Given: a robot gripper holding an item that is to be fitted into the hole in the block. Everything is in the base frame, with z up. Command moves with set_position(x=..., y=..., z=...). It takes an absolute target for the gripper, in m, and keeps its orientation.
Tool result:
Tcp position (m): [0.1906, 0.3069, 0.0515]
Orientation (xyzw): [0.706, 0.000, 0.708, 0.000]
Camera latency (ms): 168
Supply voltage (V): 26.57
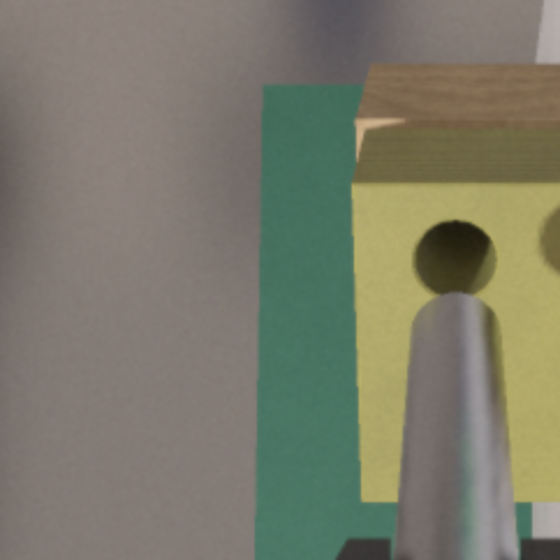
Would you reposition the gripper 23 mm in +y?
set_position(x=0.1906, y=0.3299, z=0.0515)
